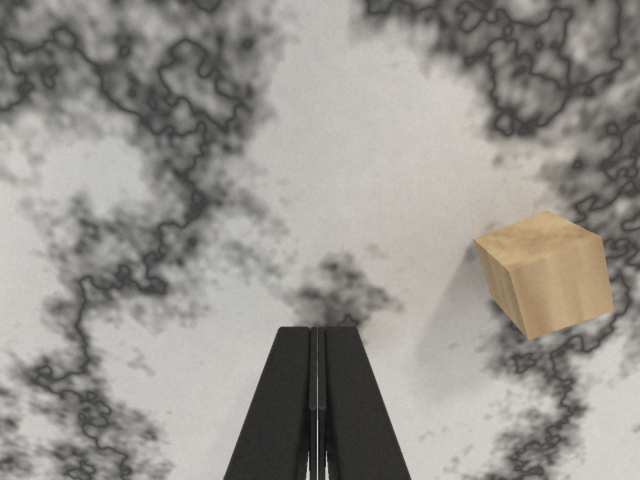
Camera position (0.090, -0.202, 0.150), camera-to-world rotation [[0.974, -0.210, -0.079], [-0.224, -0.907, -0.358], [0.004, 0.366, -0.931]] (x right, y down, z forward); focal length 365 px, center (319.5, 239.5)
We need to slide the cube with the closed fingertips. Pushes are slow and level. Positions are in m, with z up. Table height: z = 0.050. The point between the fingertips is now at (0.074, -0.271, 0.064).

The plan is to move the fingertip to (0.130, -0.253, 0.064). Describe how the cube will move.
It slides, and turns clockwise by about 25° (seen from above).

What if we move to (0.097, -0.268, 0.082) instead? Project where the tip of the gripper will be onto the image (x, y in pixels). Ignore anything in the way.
(411, 382)
